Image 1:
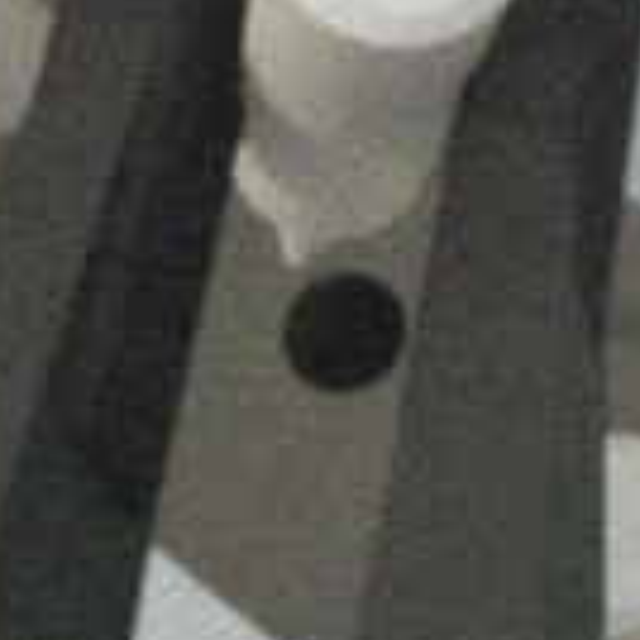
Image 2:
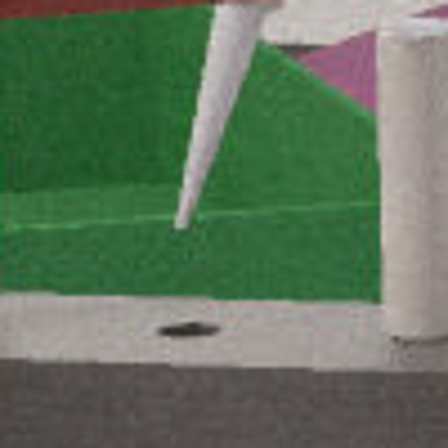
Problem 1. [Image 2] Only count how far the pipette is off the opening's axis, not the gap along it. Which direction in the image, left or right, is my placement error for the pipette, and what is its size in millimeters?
Left, 0.7 mm
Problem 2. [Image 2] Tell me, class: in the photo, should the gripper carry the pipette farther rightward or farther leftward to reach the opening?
It should carry it farther rightward.
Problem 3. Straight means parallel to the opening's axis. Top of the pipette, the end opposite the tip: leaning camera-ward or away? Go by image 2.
Away
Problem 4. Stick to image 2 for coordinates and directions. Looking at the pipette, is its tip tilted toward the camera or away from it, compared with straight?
toward
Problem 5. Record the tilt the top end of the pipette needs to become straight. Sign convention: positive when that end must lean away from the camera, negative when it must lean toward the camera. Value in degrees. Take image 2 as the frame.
-5°
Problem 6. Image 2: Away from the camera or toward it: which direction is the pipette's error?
Away from the camera.
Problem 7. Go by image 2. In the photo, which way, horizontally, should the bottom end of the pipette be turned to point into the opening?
Right
